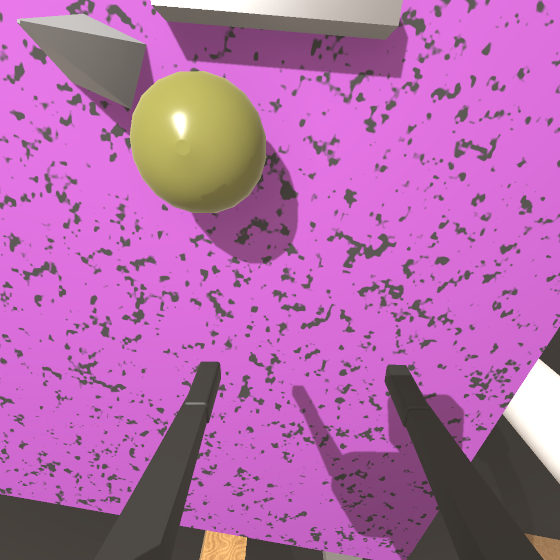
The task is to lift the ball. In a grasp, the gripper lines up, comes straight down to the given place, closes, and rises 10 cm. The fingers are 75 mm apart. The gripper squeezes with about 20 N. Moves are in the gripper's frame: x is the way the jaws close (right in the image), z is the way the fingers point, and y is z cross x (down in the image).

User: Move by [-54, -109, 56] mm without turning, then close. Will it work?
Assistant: Yes
